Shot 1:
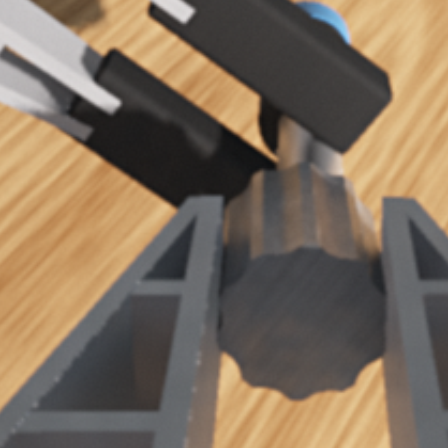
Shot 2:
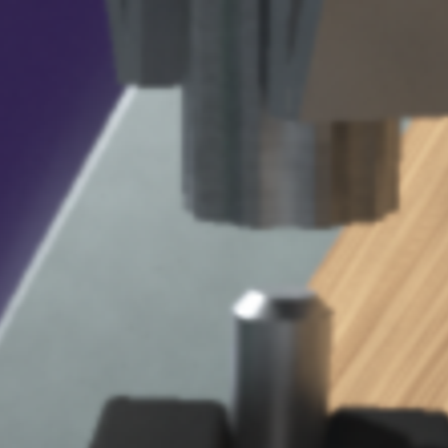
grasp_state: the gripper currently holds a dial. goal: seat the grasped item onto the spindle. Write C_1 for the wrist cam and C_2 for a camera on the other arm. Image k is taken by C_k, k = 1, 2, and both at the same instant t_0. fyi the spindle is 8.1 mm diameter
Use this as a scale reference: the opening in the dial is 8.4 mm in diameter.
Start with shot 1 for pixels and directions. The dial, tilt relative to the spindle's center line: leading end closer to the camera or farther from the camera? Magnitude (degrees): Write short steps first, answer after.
Leading end at (298, 232)
20 mm back along its center line: (303, 323)
If it were straight, that would be at (299, 330)
The difference has a component of 7.3 px closer to the camera
At about 9.06 px/mm, that's 7.3 / 9.06 = 0.8 mm
Its rear end leans asin(0.8 / 20) = 2° that way, so its leading end points farther from the camera
=> Farther, 2°
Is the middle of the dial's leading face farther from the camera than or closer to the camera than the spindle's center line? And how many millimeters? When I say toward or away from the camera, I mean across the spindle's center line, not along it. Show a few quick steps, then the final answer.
Shot 1: leading end at (298, 232), spindle at (311, 210)
Shot 2: leading end at (291, 208), spindle at (284, 291)
Let g be the gap along the axis, d the offset away from shot 1's camera, and s the offset to the right in shot 1
s ≈ -1.5 mm
In shot 1 it looks 2.4 mm out along the axis: 0.45 g + 0.89 d + 0.01 s = 2.4
In shot 2 it looks 6.5 mm out along the axis: 0.97 g + 0.14 d + 0.17 s = 6.5
Solving: g = 7.1 mm, d = -0.9 mm
=> Closer, 0.9 mm
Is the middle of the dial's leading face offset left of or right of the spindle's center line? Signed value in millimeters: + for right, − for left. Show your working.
Leading end at (298, 232), spindle at (311, 210)
Gap along the axis ≈ 7.0 mm
Pushed straight on, it lands at (297, 204)
Its miss has a component of 13.3 px left
Scale that way ≈ 8.61 px/mm
Offset = 13.3 / 8.61 = 1.5 mm
=> -1.5
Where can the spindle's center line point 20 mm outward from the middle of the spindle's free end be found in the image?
(314, 300)
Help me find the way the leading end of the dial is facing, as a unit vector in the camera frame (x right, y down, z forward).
[-0.05, -0.31, 0.95]
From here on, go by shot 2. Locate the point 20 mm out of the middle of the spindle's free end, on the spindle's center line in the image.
(294, 40)
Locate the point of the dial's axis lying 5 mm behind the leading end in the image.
(291, 145)
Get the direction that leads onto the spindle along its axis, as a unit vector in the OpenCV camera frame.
[-0.04, 0.95, 0.31]
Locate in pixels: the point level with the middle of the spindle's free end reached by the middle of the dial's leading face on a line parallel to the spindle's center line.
(287, 296)
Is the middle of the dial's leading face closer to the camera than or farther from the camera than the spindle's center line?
Closer
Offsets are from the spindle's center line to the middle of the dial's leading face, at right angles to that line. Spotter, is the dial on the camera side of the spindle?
Yes
